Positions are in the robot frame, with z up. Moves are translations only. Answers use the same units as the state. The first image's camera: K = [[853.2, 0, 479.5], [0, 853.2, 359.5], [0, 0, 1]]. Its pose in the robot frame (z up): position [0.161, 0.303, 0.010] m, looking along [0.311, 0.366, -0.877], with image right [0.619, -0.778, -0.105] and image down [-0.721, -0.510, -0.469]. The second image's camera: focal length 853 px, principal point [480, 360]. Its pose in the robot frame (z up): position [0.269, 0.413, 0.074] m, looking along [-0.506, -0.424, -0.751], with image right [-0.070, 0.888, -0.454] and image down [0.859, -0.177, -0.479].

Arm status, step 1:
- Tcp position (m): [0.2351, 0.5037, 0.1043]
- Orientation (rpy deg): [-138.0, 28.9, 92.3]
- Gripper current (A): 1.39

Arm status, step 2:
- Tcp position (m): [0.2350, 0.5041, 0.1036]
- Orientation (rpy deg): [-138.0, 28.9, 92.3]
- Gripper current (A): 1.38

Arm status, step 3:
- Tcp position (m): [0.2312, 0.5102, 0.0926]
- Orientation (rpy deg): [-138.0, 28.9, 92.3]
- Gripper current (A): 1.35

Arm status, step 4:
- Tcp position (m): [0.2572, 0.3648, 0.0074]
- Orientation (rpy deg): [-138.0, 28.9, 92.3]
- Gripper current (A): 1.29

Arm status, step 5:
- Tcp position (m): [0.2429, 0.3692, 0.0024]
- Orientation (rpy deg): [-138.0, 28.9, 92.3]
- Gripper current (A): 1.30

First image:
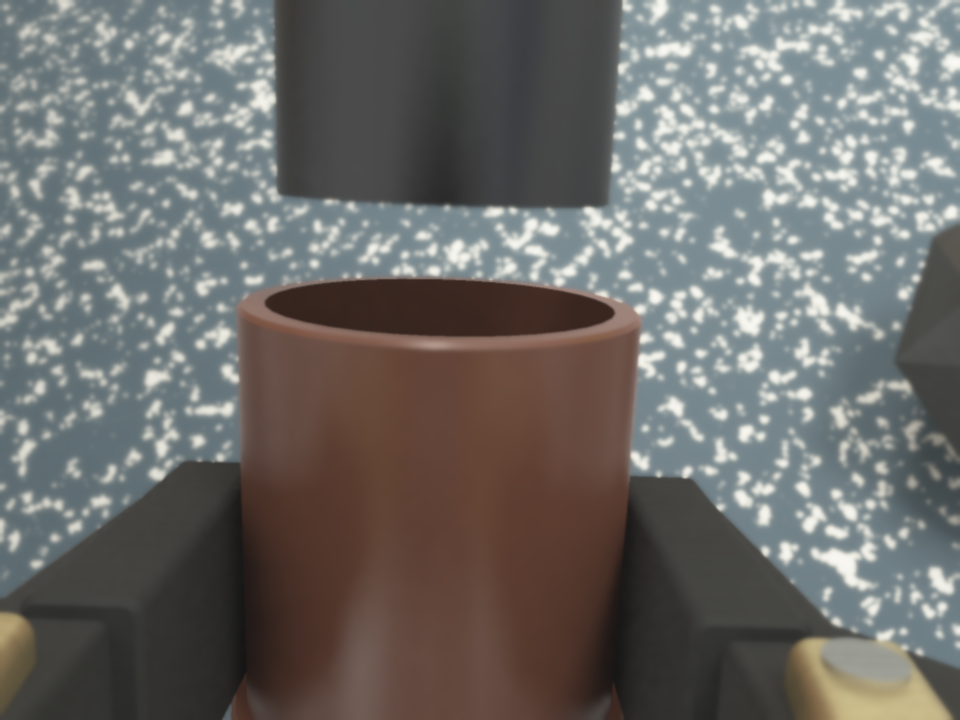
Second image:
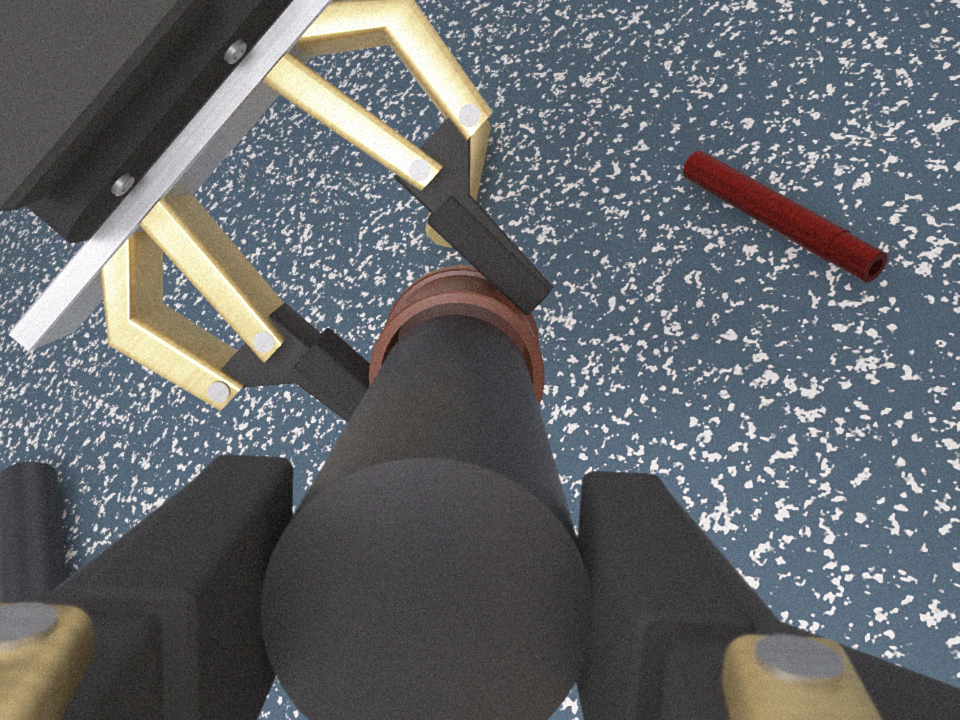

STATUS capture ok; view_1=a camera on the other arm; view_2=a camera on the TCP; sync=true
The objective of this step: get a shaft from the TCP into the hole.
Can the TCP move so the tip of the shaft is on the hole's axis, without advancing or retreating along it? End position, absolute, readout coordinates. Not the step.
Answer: [0.2429, 0.3692, 0.0024]
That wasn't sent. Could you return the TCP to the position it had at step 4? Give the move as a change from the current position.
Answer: [0.0143, -0.0044, 0.0050]
